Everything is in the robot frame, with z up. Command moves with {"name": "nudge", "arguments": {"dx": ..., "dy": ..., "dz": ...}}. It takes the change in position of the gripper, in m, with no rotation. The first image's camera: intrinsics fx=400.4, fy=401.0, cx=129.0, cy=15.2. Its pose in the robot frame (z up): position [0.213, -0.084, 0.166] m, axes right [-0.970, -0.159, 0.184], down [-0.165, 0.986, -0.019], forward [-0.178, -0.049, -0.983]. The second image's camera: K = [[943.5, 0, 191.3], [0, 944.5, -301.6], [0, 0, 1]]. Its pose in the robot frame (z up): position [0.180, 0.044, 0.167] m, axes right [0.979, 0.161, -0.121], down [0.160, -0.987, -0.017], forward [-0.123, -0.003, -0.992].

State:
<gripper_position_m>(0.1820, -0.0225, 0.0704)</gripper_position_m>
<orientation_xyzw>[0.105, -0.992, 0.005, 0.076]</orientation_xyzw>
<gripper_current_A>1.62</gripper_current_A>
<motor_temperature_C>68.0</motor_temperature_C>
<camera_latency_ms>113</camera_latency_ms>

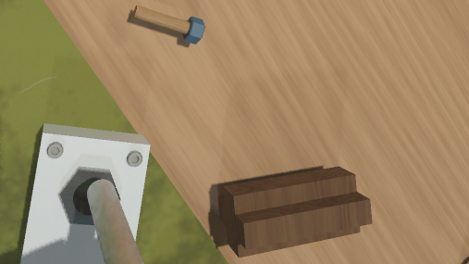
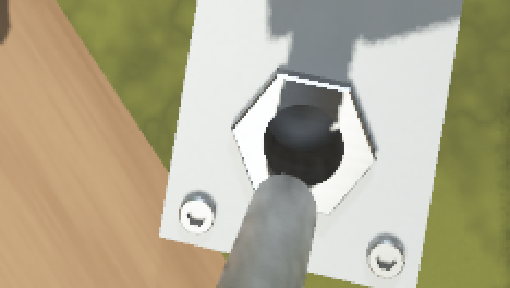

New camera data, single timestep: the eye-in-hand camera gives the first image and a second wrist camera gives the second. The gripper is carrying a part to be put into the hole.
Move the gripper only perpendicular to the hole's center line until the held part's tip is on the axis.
{"name": "nudge", "arguments": {"dx": 0.0019, "dy": 0.0059, "dz": 0.0000}}
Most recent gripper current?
1.62 A
